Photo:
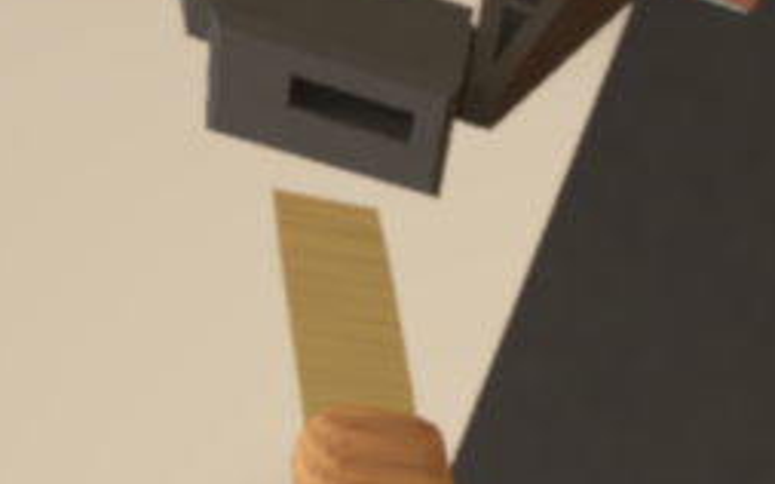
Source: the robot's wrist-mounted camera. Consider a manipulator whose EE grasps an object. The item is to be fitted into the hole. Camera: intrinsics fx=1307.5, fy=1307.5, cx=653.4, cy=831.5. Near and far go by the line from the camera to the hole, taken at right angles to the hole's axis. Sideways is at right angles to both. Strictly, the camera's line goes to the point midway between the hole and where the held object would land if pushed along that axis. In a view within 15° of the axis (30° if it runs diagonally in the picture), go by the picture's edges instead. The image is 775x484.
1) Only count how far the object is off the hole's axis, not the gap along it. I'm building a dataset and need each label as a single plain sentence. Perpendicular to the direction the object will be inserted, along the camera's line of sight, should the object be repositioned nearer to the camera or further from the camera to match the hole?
It should be repositioned further from the camera.
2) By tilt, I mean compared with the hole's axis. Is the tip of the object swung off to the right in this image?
No.
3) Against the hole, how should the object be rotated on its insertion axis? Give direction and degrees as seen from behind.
Anticlockwise 7°
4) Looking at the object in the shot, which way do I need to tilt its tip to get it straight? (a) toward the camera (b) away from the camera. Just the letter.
b
